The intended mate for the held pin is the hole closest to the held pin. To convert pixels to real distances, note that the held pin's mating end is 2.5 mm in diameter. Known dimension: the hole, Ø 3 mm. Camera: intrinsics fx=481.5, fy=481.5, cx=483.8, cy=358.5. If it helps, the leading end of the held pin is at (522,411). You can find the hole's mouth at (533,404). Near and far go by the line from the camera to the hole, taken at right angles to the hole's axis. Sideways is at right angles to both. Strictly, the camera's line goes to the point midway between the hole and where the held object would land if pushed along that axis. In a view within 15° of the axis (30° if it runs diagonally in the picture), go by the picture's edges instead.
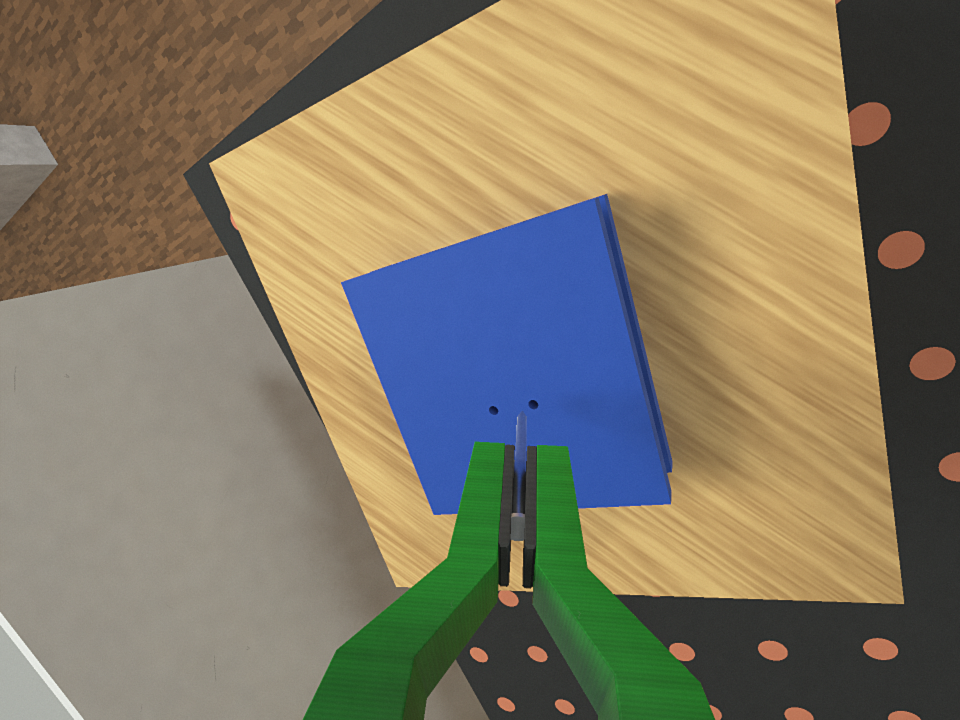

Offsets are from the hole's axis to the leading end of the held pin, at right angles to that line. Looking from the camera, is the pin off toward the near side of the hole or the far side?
Near side
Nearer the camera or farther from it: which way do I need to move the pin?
Farther from it.
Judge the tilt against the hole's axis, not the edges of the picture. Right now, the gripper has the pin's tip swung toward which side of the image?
Left
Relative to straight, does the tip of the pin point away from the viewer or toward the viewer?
away
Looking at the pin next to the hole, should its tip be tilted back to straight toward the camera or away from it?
Its tip should be tilted back toward the camera.
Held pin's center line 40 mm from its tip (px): (518,507)
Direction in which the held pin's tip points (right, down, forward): [0.09, -0.36, 0.93]
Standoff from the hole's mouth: 8.7 mm
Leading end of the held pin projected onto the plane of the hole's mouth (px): (531,397)
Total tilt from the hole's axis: 15.6 degrees
